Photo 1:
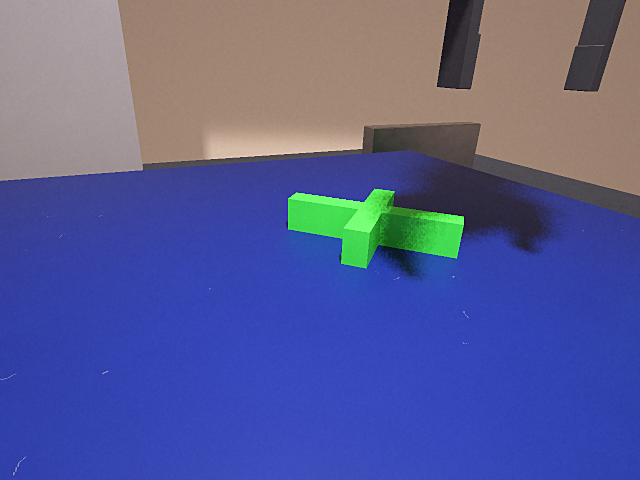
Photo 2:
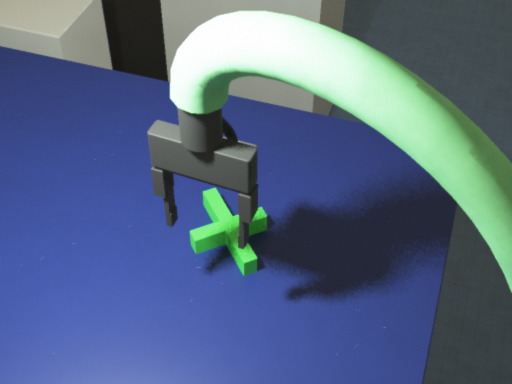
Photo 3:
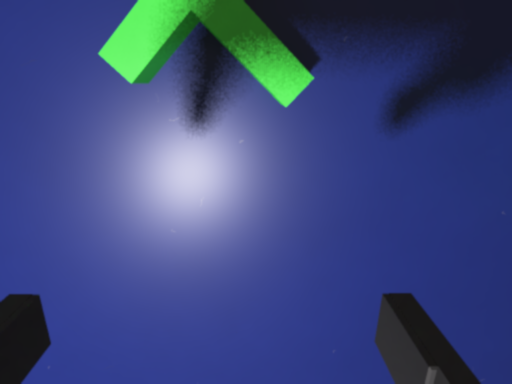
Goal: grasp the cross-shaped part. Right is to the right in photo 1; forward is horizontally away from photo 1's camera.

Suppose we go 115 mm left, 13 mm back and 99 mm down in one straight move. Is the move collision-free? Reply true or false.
true
